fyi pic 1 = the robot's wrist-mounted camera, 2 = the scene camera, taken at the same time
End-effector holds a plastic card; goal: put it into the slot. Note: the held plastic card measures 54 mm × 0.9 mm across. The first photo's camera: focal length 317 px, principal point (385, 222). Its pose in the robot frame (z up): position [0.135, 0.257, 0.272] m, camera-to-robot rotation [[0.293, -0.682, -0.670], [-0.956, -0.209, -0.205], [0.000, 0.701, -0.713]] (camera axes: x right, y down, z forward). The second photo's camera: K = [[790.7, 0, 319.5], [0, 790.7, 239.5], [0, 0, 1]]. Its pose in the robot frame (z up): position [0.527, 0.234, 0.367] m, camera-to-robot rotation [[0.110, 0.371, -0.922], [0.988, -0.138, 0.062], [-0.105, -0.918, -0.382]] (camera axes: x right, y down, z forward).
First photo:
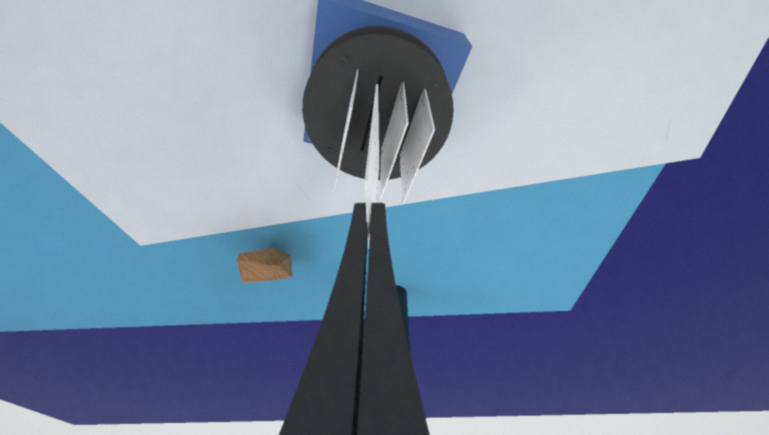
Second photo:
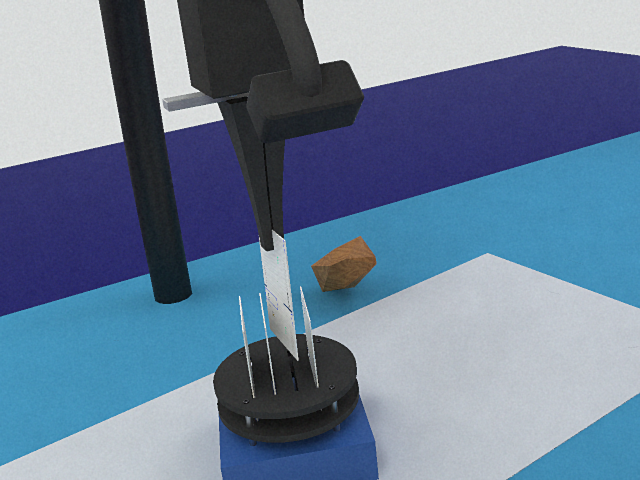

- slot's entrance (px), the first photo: (370, 116)
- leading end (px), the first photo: (377, 128)
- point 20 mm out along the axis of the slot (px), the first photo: (369, 131)
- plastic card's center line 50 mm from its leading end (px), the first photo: (373, 178)
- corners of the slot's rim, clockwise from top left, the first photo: (379, 75), (383, 76), (363, 151), (360, 150)
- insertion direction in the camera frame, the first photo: [0.00, -0.70, 0.71]
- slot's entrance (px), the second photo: (292, 369)
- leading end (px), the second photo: (283, 344)
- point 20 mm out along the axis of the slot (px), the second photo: (289, 345)
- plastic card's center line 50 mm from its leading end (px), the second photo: (276, 278)
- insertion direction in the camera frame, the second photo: [0.10, 0.92, 0.38]
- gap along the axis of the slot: 26 mm
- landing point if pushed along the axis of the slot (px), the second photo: (288, 375)
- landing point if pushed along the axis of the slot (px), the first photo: (378, 109)

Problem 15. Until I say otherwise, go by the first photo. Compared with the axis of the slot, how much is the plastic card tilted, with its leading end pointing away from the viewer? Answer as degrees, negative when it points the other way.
-2

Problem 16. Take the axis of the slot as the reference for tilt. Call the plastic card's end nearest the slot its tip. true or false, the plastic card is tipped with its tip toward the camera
true

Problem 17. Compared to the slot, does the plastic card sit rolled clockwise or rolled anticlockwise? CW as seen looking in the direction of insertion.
anticlockwise

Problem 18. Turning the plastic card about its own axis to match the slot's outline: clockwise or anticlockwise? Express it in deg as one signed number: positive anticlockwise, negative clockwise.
-15

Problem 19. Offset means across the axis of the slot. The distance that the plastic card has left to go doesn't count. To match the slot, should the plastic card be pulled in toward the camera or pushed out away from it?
Pushed out

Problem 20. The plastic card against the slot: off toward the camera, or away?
toward the camera
